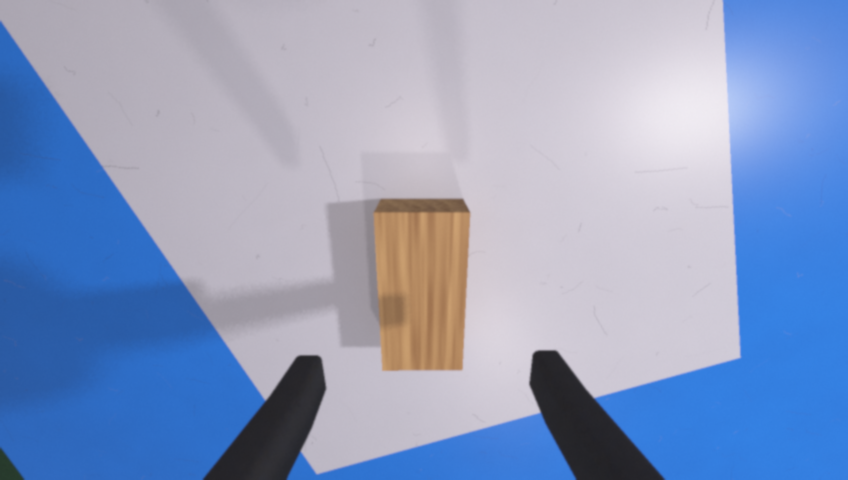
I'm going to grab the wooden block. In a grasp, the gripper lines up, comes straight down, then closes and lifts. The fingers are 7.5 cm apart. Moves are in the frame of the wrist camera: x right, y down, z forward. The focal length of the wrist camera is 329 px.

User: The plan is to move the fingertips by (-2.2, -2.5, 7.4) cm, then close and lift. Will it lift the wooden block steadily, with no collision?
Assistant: No

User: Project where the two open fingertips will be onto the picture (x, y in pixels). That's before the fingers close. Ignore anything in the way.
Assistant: (325, 280) and (452, 277)

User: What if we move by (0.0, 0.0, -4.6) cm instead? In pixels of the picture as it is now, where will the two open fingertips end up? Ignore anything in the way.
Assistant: (261, 458) and (598, 451)

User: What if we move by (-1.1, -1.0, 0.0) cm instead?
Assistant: (295, 345) and (501, 341)

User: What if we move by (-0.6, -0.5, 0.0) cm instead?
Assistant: (309, 359) and (515, 355)

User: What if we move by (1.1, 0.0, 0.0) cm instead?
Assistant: (353, 373) and (559, 369)

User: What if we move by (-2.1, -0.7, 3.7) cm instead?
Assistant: (303, 327) and (460, 323)

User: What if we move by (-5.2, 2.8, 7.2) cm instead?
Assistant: (272, 371) and (400, 368)

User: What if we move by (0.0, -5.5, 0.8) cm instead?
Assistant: (330, 223) and (523, 219)

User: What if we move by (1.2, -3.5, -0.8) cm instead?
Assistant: (354, 281) and (574, 276)
